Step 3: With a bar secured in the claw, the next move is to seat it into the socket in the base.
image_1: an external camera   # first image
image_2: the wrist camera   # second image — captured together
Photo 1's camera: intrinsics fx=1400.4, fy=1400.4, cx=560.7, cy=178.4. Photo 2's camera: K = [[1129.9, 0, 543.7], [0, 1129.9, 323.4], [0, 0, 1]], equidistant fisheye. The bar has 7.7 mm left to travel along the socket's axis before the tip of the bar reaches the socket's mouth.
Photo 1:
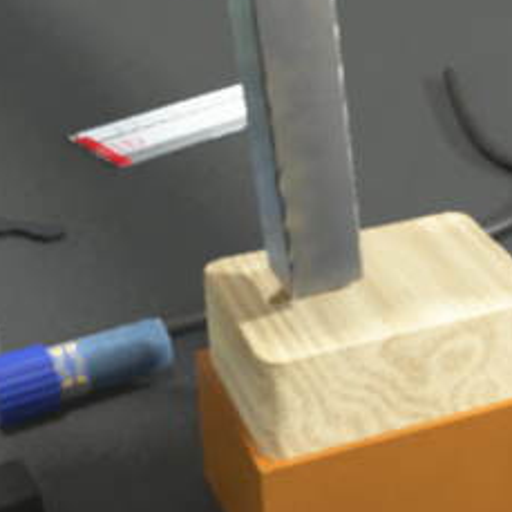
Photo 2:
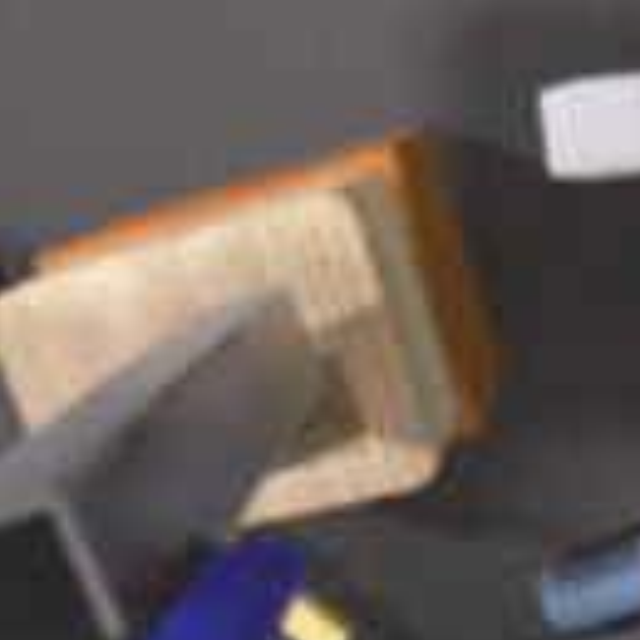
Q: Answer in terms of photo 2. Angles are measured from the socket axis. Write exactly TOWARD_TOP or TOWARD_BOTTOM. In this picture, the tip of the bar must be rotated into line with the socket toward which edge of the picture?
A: TOWARD_TOP

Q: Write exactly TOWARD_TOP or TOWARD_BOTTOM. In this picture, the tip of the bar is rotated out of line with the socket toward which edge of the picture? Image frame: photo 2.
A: TOWARD_BOTTOM

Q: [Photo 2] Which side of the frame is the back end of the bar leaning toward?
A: Right

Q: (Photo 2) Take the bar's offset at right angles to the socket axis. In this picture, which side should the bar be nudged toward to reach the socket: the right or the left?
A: It should be nudged toward the right.

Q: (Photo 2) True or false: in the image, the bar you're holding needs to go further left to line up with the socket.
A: False

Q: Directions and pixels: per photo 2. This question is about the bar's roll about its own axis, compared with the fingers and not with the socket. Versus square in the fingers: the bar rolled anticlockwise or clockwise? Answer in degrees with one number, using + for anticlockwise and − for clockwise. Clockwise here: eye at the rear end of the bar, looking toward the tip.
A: +16

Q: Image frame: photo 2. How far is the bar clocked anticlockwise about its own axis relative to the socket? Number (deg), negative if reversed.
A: +2

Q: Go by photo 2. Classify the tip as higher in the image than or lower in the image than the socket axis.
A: higher

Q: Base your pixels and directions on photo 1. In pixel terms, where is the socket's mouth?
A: (296, 276)

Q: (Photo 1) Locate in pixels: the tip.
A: (316, 271)

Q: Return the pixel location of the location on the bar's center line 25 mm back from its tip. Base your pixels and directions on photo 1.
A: (301, 160)

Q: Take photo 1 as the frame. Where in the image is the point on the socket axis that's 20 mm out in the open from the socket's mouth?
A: (291, 189)

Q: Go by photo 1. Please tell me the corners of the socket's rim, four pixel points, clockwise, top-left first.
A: (248, 267), (319, 253), (345, 286), (271, 302)

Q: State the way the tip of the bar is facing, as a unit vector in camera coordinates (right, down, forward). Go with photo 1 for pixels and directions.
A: [0.02, 0.86, 0.51]

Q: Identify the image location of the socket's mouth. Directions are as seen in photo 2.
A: (303, 418)

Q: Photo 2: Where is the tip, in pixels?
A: (256, 351)

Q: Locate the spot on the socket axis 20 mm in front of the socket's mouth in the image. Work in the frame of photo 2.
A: (262, 475)

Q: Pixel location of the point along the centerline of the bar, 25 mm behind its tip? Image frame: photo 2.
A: (204, 405)

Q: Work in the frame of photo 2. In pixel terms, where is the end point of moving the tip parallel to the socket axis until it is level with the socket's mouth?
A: (272, 334)

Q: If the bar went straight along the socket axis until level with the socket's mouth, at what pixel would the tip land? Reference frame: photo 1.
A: (317, 304)
